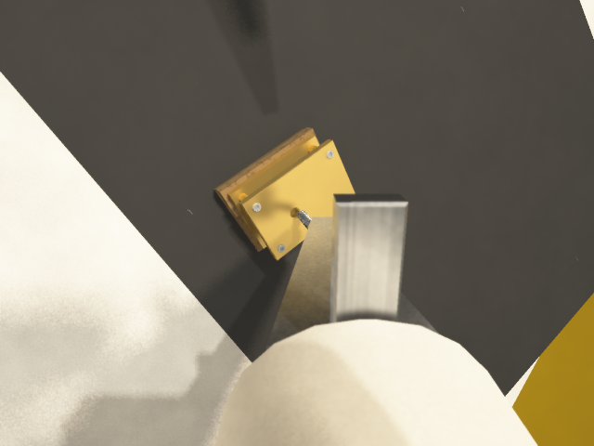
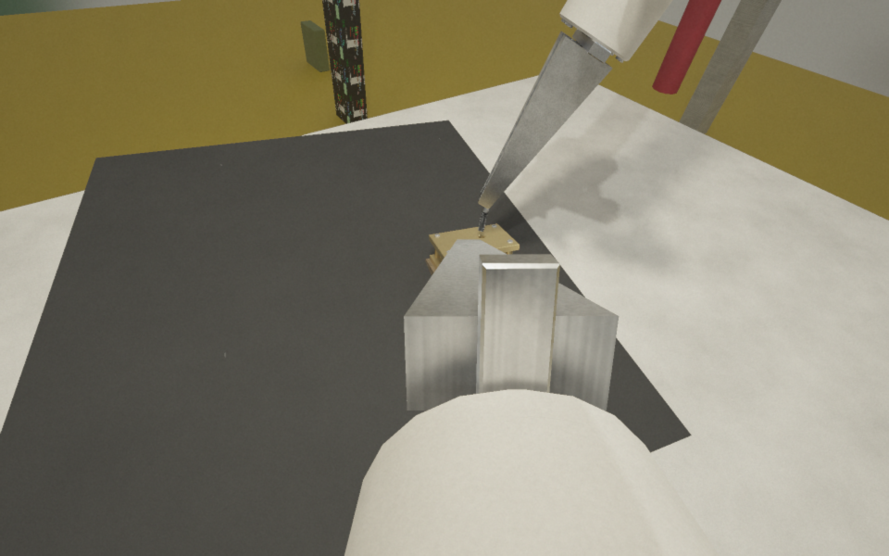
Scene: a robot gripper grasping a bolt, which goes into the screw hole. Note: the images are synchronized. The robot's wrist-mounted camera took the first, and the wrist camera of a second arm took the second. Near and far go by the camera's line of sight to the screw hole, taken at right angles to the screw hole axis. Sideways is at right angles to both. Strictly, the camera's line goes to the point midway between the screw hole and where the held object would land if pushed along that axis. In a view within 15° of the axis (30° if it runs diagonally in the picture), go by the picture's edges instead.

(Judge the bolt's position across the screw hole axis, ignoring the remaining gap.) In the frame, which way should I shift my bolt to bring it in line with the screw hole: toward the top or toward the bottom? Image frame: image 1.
bottom
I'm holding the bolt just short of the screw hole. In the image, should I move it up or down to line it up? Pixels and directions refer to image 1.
down
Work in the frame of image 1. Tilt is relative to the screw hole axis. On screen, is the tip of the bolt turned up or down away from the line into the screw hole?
up
